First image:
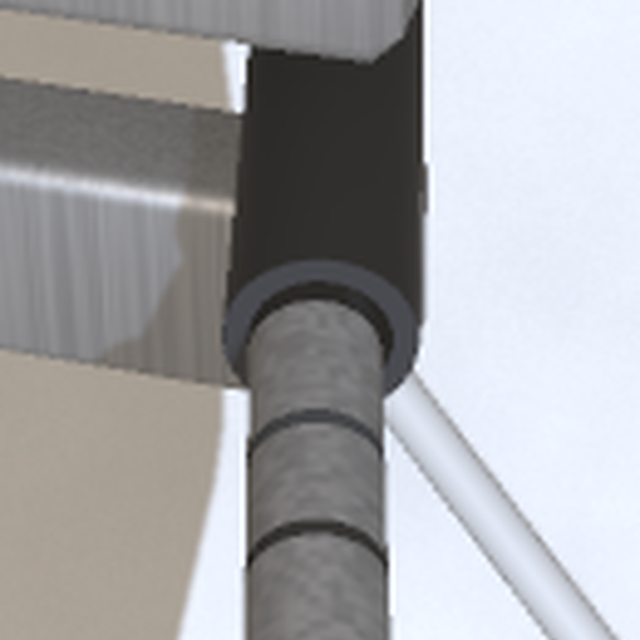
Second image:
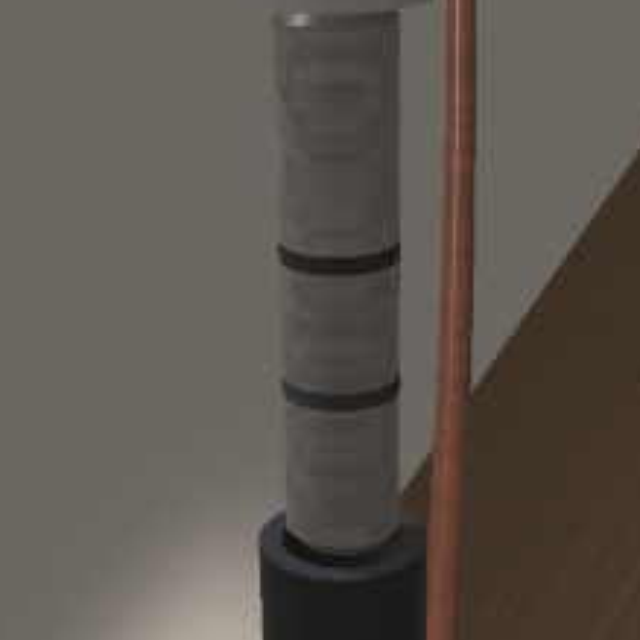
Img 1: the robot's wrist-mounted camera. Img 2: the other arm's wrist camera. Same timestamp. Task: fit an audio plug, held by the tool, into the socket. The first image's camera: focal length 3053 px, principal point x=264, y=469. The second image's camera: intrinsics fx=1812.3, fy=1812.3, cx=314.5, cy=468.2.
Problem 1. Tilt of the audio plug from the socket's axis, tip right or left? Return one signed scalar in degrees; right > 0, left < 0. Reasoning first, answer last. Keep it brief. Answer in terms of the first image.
Tip at x=314, y=341
10 mm back along its center line: x=315, y=476
If it were straight, that would be at x=307, y=476
The difference has a component of 8.4 px right
At about 21.86 px/mm, that's 8.4 / 21.86 = 0.4 mm
Its rear end leans asin(0.4 / 10) = 2° that way, so its tip points left
So: -2
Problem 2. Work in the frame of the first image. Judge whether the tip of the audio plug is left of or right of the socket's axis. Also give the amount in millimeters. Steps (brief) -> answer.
Tip at x=314, y=341, socket at x=320, y=338
Gap along the axis ≈ 0.2 mm
Pushed straight in, it lands at x=315, y=338
Its miss has a component of 5.9 px left
Scale that way ≈ 20.7 px/mm
Offset = 5.9 / 20.7 = 0.3 mm
So: 0.3 mm left
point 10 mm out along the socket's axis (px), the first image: x=314, y=473
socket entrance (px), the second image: x=343, y=537
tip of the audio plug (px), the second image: x=342, y=536
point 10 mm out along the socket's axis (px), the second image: x=341, y=376
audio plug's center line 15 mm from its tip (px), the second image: x=339, y=283
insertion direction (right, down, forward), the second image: [0.02, 0.89, 0.45]
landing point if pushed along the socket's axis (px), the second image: x=342, y=540
